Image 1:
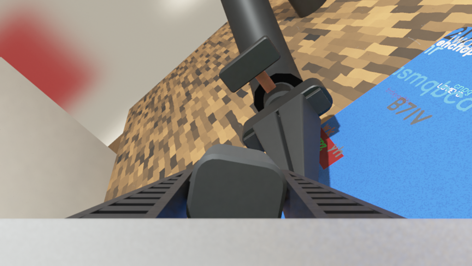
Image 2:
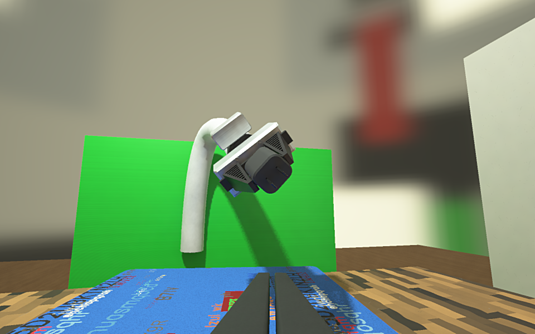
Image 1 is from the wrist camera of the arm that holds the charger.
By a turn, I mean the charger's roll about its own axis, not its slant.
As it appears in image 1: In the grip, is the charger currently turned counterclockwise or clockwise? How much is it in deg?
10 degrees clockwise
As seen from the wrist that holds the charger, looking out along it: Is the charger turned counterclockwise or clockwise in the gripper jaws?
clockwise
